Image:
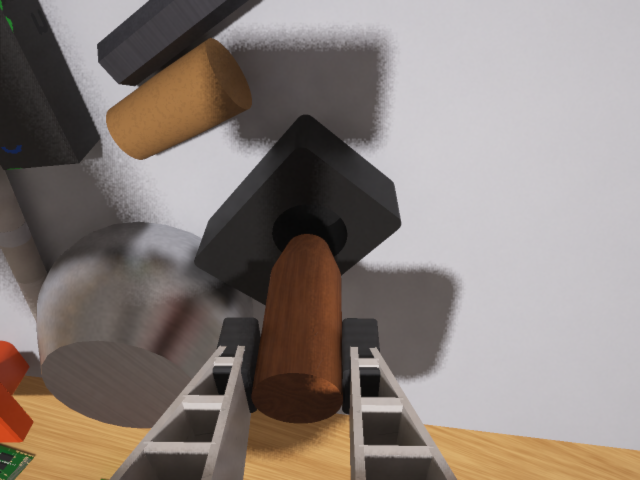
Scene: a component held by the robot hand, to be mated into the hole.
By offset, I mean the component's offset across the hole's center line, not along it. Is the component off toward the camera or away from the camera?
toward the camera
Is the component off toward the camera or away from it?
toward
